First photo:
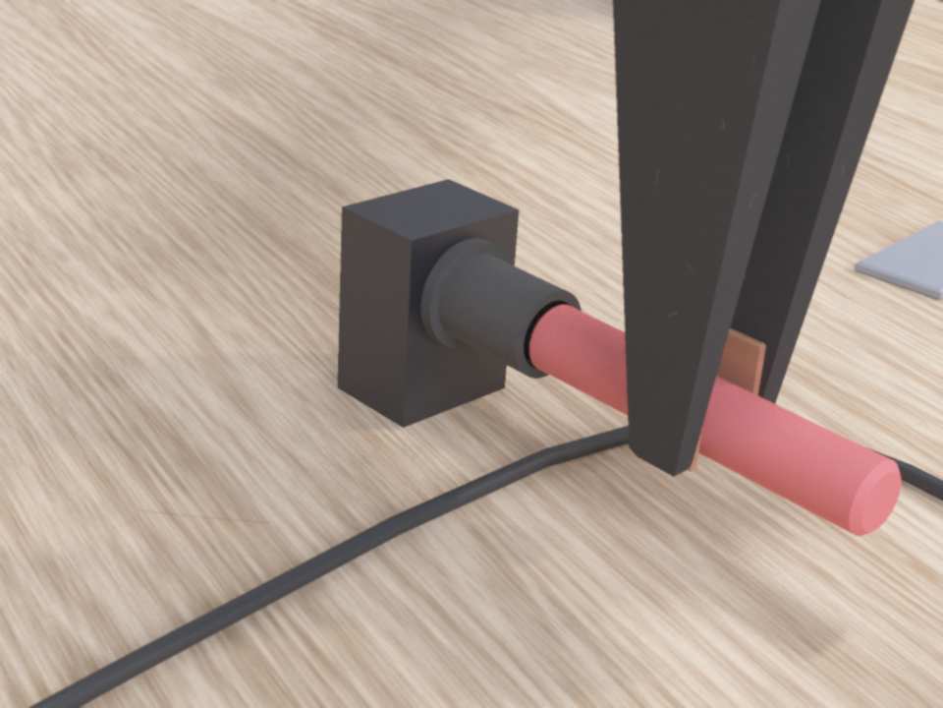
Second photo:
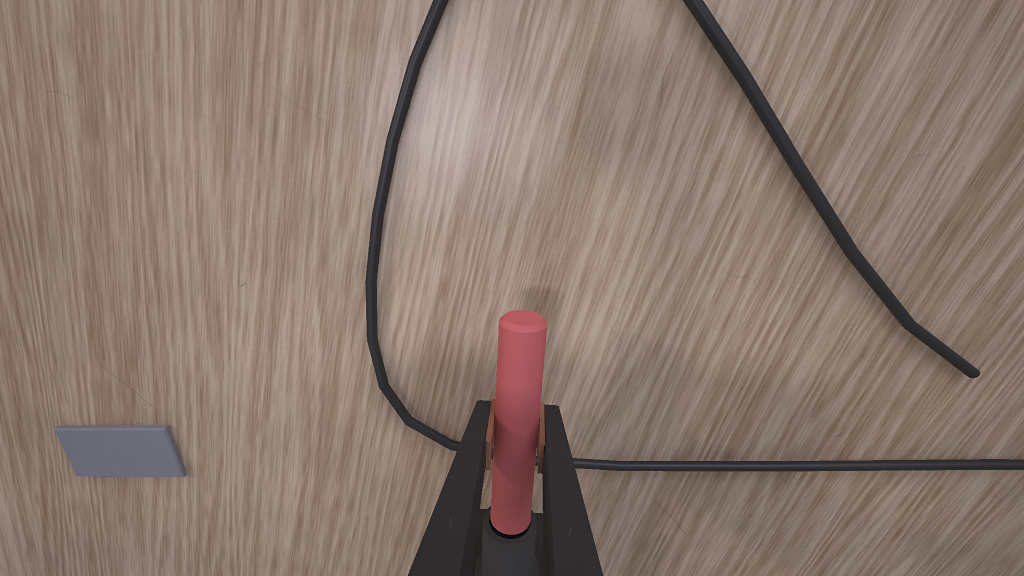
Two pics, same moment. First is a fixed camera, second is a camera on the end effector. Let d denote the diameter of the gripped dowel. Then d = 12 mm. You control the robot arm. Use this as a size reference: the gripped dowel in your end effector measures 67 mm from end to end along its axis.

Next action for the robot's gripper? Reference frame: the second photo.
It's lined up and straight, so guide it straight in.
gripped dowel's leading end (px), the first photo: (549, 335)
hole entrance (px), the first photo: (549, 334)
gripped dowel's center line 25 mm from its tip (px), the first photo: (660, 390)
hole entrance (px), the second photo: (509, 520)
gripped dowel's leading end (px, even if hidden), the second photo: (510, 520)
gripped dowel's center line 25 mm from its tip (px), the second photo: (514, 453)
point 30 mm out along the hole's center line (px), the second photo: (514, 439)
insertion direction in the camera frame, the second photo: [-0.05, 0.93, 0.35]
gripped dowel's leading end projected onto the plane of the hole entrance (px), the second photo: (510, 520)
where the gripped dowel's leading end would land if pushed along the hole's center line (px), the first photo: (549, 334)
